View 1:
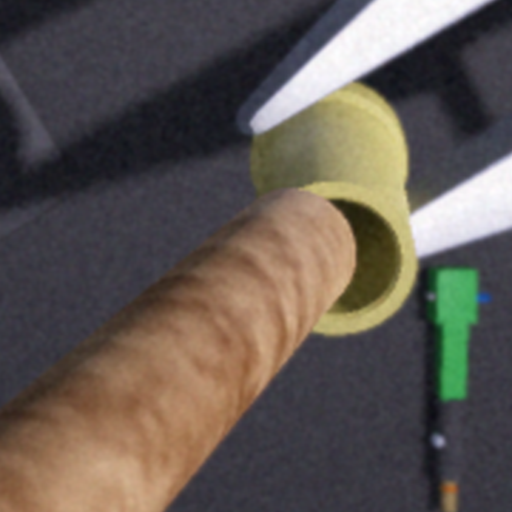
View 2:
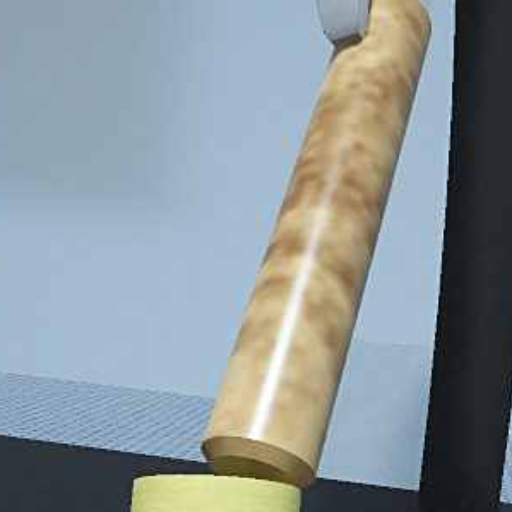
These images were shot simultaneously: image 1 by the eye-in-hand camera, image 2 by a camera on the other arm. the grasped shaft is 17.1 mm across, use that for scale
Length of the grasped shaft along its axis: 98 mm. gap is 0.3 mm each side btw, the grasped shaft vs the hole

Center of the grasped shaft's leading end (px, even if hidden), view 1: [299, 244]
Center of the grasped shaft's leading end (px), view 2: [253, 476]
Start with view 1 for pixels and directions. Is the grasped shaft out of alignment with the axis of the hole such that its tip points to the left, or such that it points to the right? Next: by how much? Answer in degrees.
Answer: Right, 16.6°
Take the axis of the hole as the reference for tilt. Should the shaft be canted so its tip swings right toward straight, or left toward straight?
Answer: Left
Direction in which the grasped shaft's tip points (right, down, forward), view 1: [0.40, -0.13, 0.91]
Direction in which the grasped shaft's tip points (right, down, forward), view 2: [-0.25, 0.86, -0.45]
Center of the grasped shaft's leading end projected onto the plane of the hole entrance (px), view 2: [253, 491]
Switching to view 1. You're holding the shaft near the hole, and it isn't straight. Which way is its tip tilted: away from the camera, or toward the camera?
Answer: away
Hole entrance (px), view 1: [333, 259]
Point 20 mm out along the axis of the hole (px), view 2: [227, 348]
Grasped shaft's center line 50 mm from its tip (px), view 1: [163, 380]
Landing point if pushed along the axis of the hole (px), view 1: [299, 238]
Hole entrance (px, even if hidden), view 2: [217, 486]
